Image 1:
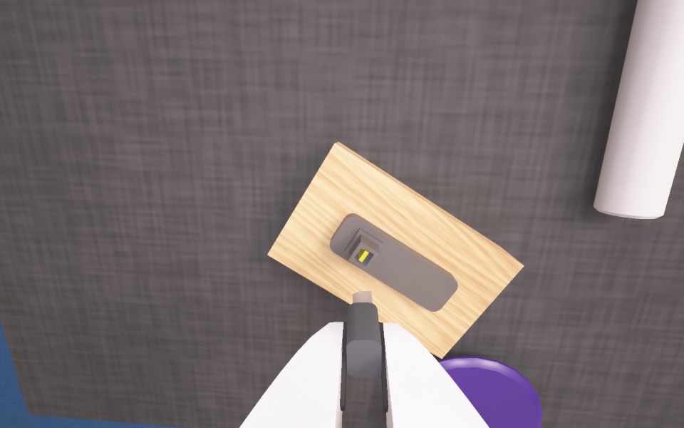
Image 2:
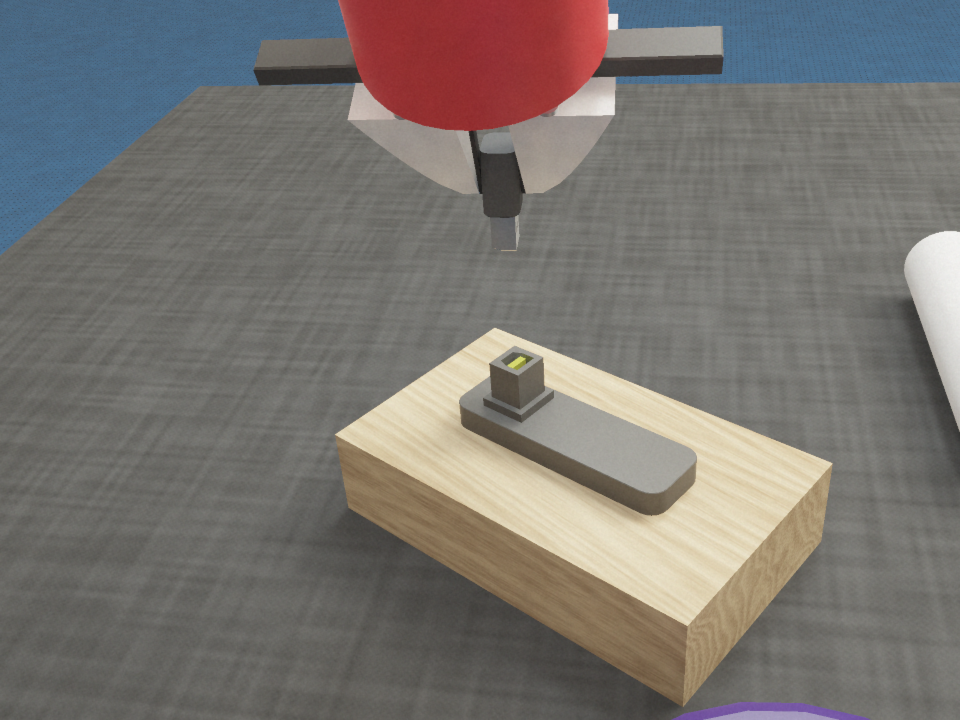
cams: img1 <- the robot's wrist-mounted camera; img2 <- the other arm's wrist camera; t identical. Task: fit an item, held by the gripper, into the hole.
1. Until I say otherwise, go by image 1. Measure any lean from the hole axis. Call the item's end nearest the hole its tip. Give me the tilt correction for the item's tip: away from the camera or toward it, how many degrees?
Away from the camera, 1.9°

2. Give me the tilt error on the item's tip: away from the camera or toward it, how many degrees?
Toward the camera, 1.9°

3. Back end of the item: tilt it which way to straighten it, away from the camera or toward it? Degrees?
Toward the camera, 1.9°

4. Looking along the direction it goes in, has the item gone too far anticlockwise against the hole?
Yes

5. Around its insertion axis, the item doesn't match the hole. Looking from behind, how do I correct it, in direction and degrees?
Clockwise by 33.7°

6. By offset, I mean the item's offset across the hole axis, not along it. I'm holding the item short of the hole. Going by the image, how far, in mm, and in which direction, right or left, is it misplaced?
1 mm, left

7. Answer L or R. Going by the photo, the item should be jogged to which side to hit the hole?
R
